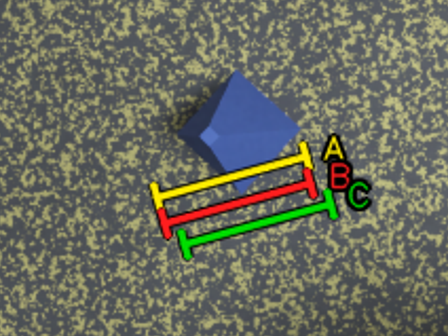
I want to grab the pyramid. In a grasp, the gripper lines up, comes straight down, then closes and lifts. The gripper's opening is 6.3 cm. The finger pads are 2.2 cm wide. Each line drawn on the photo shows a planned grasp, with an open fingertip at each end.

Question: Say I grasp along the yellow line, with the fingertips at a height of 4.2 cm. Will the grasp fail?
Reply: Yes.
